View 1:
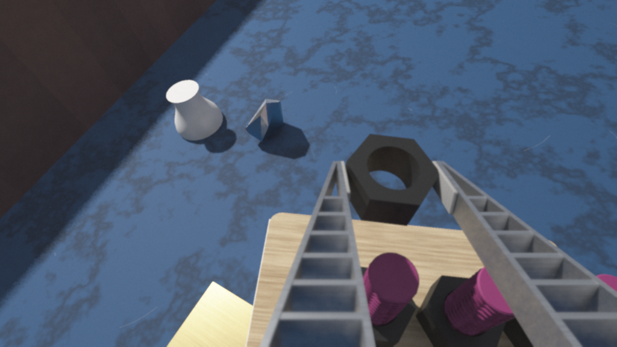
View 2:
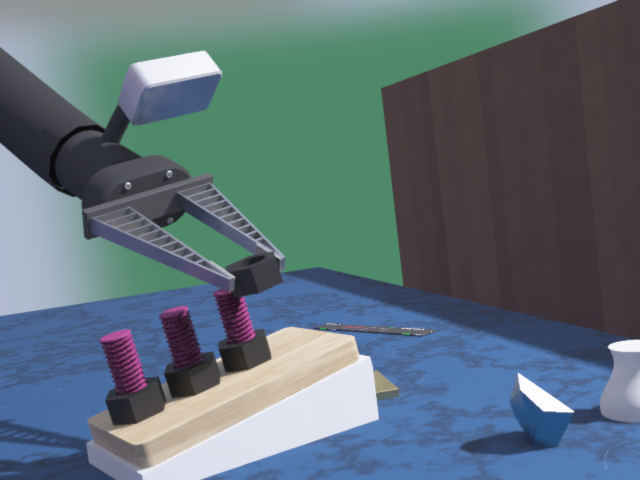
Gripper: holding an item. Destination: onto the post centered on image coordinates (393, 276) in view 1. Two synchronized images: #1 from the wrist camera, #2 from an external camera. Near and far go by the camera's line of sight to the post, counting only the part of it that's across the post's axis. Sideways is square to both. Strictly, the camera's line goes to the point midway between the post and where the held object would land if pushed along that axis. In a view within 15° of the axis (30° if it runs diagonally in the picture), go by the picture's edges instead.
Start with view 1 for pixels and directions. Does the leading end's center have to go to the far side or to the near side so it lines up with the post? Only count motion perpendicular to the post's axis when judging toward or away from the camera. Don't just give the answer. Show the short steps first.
View 1: leading end at (383, 190), post at (393, 276)
View 2: leading end at (258, 286), post at (226, 289)
Let g be the gap along the axis, d the offset away from view 1's camera, and s the offset to the right in view 1
s ≈ -18.0 mm
In view 1 it looks 27.0 mm out along the axis: 0.4 g + 0.9 d + 0.15 s = 27.0
In view 2 it looks -4.1 mm out along the axis: 0.98 g - 0.2 d - 0.01 s = -4.1
Solving: g = 2.2 mm, d = 32.0 mm
=> near side

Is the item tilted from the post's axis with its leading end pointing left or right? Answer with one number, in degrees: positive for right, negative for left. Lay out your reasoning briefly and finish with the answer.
Leading end at (383, 190)
10 mm back along its center line: (388, 177)
If it were straight, that would be at (387, 177)
The difference has a component of 0.9 px right
At about 2.51 px/mm, that's 0.9 / 2.51 = 0.4 mm
Its back end leans asin(0.4 / 10) = 2° that way, so its leading end points left
=> -2

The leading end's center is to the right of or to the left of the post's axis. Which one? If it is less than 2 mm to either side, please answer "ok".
left
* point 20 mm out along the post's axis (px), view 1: (407, 255)
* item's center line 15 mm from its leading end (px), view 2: (250, 264)
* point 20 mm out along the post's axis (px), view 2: (218, 260)
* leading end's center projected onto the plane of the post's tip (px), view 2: (259, 289)
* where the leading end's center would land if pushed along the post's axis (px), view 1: (382, 193)

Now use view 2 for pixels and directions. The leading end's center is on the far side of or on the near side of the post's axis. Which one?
near side
